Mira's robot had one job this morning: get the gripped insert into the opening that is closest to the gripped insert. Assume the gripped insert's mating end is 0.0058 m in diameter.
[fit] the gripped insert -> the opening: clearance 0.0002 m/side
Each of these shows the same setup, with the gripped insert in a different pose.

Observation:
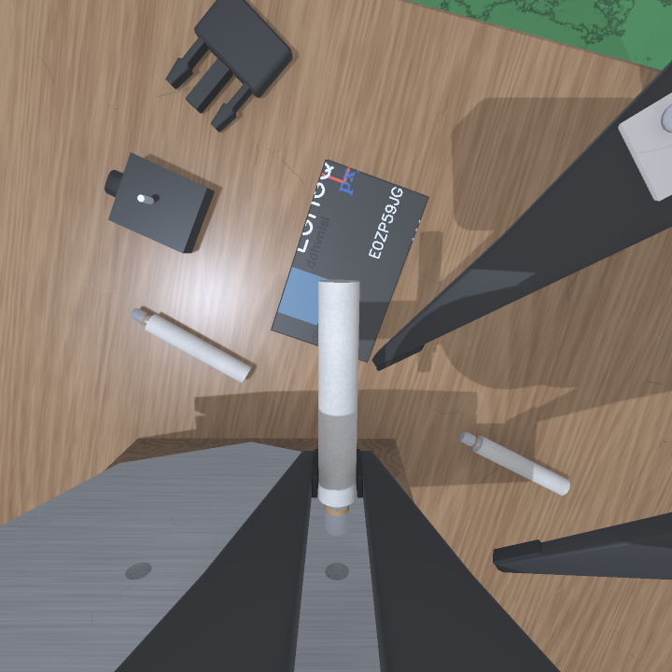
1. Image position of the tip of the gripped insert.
[336, 530]
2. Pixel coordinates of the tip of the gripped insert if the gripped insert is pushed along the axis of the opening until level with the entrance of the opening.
[336, 571]

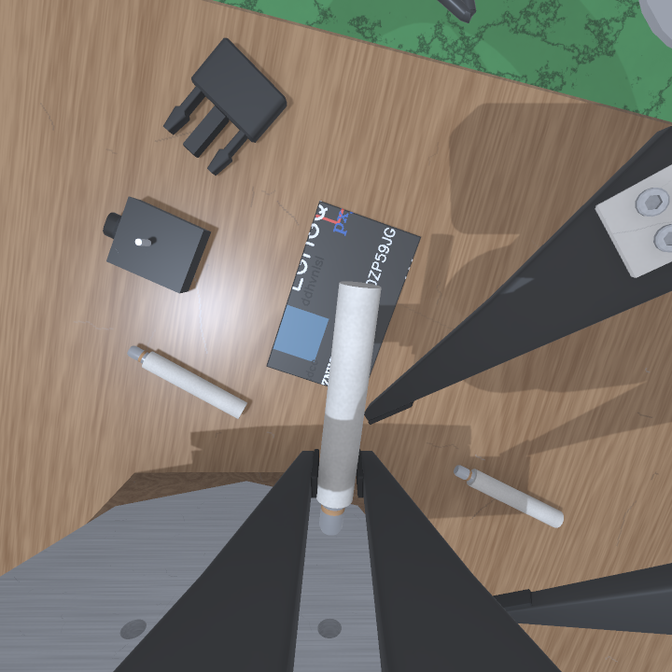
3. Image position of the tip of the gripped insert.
[330, 529]
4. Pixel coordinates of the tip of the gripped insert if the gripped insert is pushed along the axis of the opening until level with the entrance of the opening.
[330, 622]

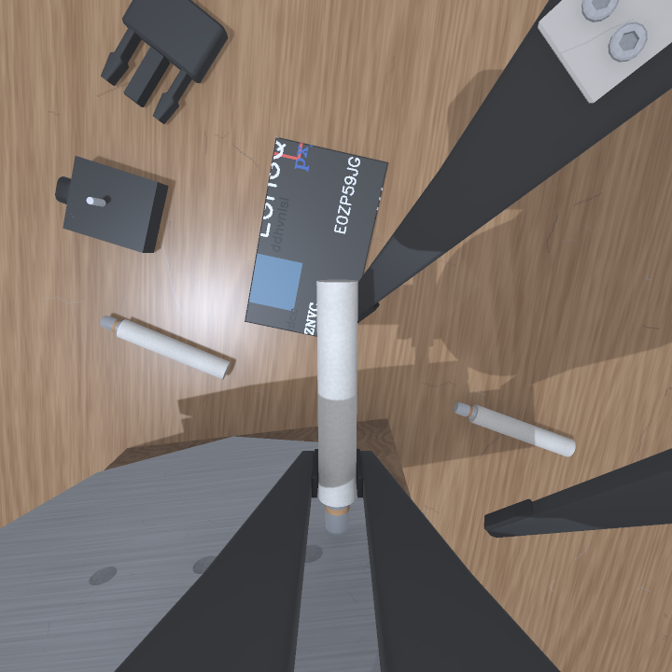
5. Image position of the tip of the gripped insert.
[337, 530]
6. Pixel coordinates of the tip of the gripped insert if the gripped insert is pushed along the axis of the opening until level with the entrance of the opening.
[338, 537]
